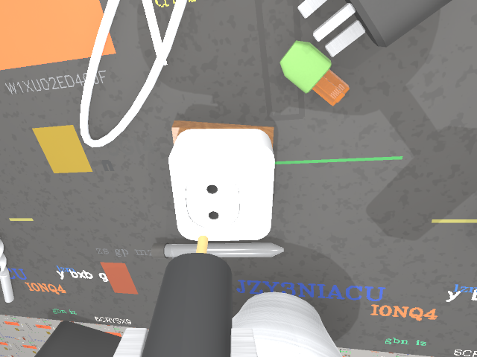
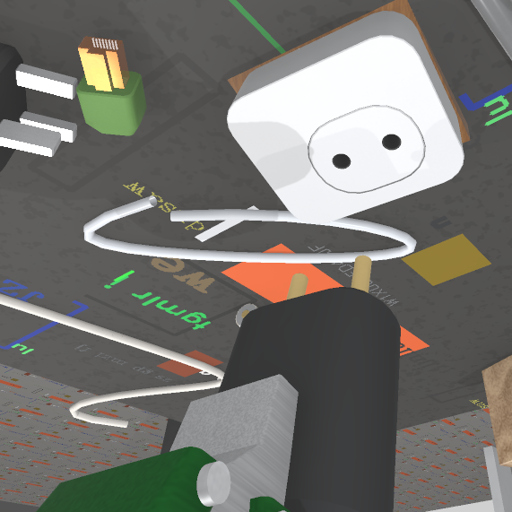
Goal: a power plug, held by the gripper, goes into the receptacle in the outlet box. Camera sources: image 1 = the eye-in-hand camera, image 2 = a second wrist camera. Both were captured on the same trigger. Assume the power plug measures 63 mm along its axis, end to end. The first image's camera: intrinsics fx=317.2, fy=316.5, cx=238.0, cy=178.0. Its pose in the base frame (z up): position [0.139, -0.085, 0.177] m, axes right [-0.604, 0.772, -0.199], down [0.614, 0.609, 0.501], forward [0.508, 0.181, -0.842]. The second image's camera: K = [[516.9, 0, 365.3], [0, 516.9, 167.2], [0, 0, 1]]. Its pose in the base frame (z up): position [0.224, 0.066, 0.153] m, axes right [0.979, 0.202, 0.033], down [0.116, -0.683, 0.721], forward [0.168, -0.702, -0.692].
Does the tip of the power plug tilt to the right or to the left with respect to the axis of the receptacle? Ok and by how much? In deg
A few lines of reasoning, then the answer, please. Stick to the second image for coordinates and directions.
Tip at (331, 268)
50 mm back along its center line: (293, 470)
If it were straight, that would be at (301, 469)
The difference has a component of 8.3 px to the left
At about 5.39 px/mm, that's 8.3 / 5.39 = 1.5 mm
Its rear end leans asin(1.5 / 50) = 2° that way, so its tip points to the right
=> Right, 2°
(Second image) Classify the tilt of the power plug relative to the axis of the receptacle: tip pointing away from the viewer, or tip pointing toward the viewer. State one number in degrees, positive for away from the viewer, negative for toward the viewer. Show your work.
If it were straight, the power plug would be seen about 47° from end-on
It's seen about 48° from end-on
Its rear end leans 48 - 47 = 1° away from the viewer, so its tip points toward the viewer
=> -1
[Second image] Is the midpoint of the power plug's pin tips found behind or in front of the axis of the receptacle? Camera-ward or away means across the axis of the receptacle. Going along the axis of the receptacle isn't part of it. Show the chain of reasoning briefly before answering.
The second image: tip at (331, 268), receptacle at (366, 151)
The first image: tip at (204, 255), receptacle at (212, 202)
Let g be the gap along the axis, d the offset away from the second image's camera, and s the offset to the right in the second image
s ≈ -5.9 mm
In the second image it looks 31.5 mm out along the axis: 0.56 g + 0.83 d + 0.02 s = 31.5
In the first image it looks 23.6 mm out along the axis: 0.58 g - 0.34 d + 0.74 s = 23.6
Solving: g = 50.6 mm, d = 4.0 mm
=> Behind
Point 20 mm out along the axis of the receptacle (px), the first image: (210, 224)
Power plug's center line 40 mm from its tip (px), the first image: (193, 337)
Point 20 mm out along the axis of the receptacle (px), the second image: (362, 188)
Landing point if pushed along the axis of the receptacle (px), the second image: (347, 158)
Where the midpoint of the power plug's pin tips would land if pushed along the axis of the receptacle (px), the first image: (212, 192)
